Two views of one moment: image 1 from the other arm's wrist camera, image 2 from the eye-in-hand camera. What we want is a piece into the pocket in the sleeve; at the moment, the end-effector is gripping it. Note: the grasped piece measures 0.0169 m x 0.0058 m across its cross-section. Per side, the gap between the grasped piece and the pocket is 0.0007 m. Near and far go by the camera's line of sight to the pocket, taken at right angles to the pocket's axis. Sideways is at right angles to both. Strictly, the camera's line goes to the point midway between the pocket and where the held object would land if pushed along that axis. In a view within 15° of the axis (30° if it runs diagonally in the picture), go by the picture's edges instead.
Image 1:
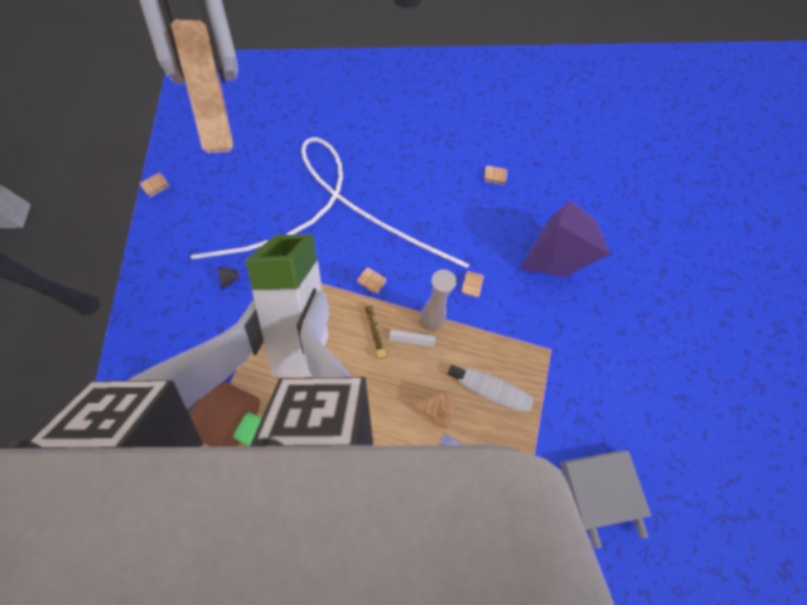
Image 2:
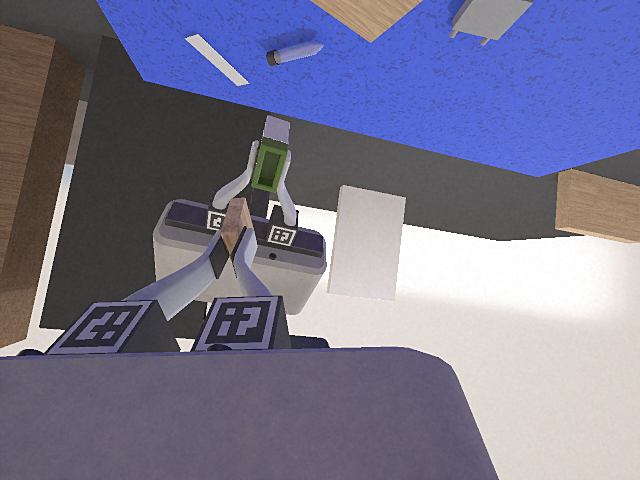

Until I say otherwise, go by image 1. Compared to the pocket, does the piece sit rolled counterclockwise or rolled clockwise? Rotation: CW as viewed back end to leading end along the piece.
counterclockwise
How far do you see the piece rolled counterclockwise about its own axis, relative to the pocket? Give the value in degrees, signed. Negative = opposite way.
23
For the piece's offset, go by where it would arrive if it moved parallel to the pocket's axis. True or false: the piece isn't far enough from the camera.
True
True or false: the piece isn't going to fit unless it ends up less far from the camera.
False
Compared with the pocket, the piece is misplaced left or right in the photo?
Left
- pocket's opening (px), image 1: [282, 245]
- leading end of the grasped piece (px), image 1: [220, 150]
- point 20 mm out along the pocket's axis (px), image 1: [268, 171]
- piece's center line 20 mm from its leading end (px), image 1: [196, 47]
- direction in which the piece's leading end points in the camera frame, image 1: [0.04, 0.90, 0.44]
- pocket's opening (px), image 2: [268, 170]
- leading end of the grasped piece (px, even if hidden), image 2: [243, 213]
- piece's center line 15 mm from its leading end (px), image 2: [237, 236]
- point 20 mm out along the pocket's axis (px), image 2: [265, 193]
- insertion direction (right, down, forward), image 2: [-0.05, -0.67, 0.74]
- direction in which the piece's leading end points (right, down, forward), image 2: [-0.05, -0.67, 0.74]
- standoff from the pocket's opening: 26 mm
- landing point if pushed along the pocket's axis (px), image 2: [250, 182]
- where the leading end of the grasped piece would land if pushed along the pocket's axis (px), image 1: [244, 256]
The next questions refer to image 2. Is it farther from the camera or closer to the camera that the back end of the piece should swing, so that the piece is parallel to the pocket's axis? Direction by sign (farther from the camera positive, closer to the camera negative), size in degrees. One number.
0
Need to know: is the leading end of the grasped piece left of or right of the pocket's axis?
left
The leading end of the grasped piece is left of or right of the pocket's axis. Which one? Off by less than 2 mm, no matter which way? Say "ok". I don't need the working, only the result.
left
